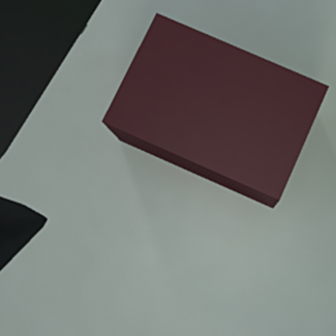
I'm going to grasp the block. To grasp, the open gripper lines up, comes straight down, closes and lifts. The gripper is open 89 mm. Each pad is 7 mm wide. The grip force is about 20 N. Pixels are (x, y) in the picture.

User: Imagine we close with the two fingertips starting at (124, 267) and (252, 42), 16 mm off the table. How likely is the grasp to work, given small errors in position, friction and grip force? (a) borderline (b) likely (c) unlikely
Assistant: b
